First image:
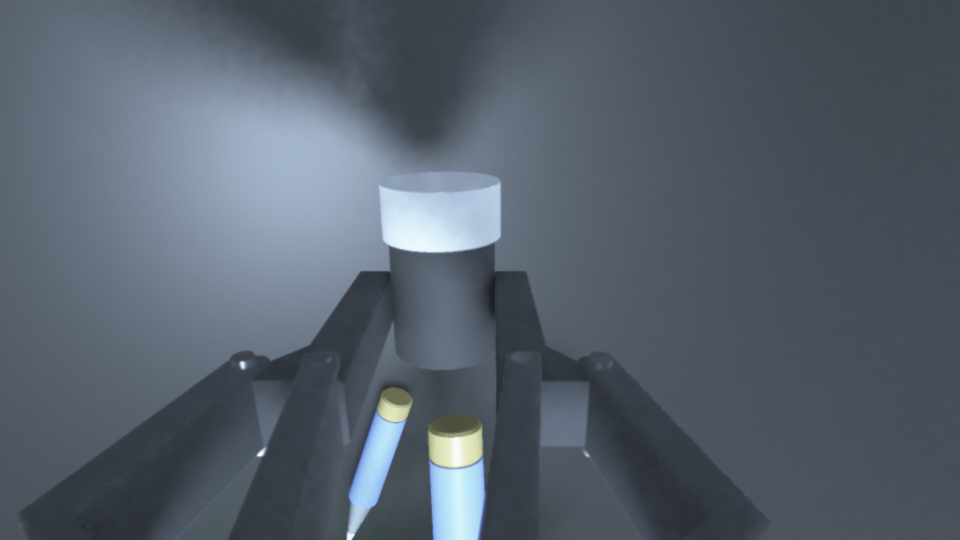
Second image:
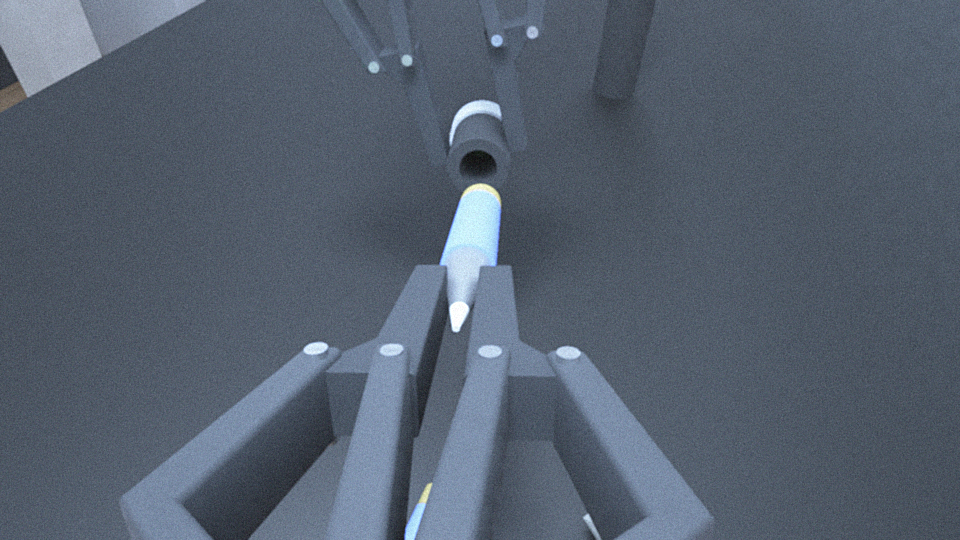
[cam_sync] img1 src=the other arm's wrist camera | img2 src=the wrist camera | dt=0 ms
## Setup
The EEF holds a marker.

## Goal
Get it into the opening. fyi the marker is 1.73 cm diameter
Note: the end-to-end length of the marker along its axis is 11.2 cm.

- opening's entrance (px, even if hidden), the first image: (445, 346)
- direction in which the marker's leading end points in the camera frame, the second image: [0.06, -0.38, 0.92]
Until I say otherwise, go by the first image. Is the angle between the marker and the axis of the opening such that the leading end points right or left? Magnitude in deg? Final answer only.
left, 0.8°
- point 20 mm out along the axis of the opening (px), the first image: (447, 405)
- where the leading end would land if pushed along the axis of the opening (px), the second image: (483, 174)
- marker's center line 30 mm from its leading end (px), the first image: (458, 511)
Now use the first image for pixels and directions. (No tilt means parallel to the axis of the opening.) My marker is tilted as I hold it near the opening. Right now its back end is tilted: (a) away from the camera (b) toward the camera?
b
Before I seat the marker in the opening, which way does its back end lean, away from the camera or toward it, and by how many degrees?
Toward the camera, by 11.4 degrees.
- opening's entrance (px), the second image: (478, 167)
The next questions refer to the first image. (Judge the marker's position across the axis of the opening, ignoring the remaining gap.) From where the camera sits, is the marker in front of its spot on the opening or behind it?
behind
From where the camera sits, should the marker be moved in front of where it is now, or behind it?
in front
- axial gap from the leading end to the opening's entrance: 29.2 mm
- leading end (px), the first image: (454, 423)
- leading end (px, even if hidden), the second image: (480, 203)
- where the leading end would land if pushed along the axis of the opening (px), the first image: (452, 340)
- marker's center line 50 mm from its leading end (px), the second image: (473, 242)
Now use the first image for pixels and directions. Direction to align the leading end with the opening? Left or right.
left
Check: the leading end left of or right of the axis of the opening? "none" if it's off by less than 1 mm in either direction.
right
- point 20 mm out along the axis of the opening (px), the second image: (476, 186)
